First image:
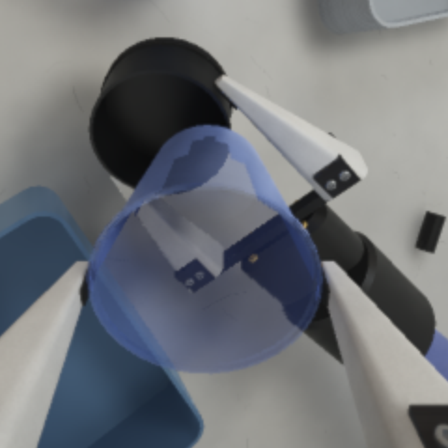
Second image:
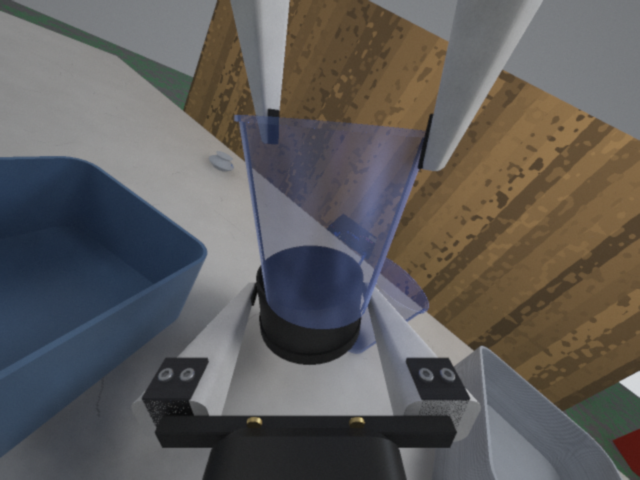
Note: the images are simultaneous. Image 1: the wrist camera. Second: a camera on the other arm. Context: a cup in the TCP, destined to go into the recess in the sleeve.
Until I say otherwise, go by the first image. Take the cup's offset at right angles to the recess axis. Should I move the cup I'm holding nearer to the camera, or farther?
I should move it nearer.
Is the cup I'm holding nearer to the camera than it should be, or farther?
It's farther than it should be.
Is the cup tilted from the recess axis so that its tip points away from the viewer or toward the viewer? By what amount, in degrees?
Away, 7 degrees
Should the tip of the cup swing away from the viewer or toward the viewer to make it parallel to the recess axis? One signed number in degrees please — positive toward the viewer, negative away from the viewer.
7
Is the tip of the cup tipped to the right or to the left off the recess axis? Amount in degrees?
Right, 1 degree
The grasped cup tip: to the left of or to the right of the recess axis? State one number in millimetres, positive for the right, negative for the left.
24.3
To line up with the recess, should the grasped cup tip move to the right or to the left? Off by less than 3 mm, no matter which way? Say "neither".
Left
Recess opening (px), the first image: [160, 137]
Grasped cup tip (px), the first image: [207, 176]
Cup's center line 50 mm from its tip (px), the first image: [206, 235]
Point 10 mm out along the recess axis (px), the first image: [158, 147]
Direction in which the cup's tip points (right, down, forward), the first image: [0.00, -0.42, 0.91]
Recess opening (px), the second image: [309, 271]
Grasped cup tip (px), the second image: [317, 292]
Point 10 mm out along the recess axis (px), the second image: [309, 258]
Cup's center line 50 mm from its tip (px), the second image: [326, 199]
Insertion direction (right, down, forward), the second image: [0.00, 0.88, 0.47]
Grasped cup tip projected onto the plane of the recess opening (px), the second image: [317, 303]
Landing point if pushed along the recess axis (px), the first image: [208, 168]
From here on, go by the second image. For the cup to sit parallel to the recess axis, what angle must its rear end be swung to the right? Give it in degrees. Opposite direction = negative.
-5
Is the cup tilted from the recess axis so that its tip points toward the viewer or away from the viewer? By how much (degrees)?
Toward, 5 degrees
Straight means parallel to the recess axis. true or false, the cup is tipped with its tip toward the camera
true
